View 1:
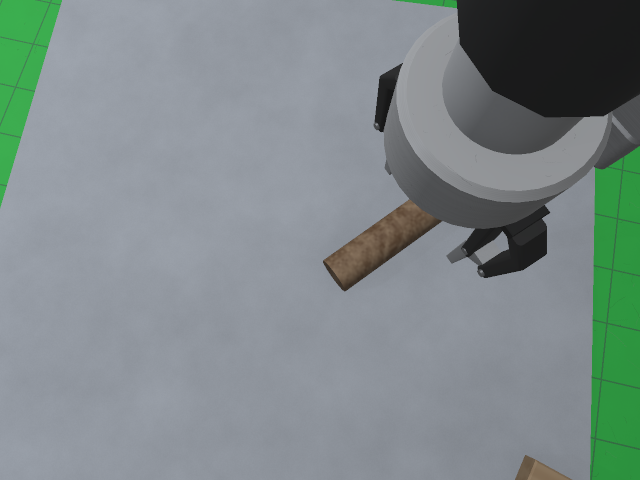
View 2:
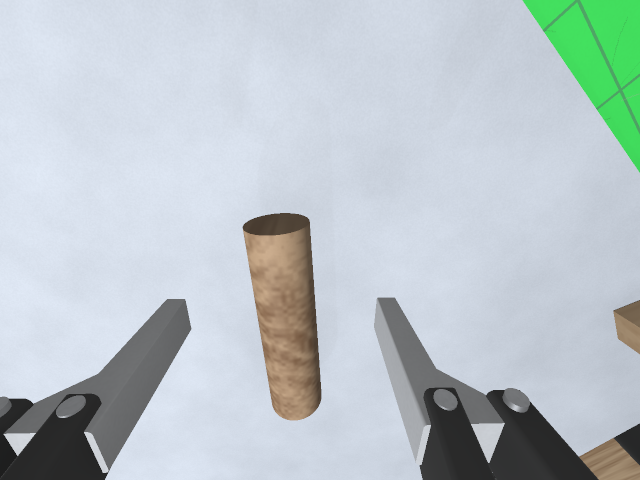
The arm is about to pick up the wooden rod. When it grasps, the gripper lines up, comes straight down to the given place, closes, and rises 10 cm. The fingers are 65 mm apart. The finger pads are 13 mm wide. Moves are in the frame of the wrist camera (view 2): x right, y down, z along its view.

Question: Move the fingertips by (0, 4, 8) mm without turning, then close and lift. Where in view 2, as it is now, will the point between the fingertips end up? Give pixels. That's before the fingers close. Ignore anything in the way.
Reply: (286, 318)

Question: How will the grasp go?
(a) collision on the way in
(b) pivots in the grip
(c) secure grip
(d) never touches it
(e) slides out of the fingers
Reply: d

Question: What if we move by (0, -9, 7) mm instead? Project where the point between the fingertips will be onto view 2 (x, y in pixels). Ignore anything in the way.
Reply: (286, 285)

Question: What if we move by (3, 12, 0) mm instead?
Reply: (291, 348)

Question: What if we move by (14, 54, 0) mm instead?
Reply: (324, 467)

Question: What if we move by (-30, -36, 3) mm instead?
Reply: (201, 212)
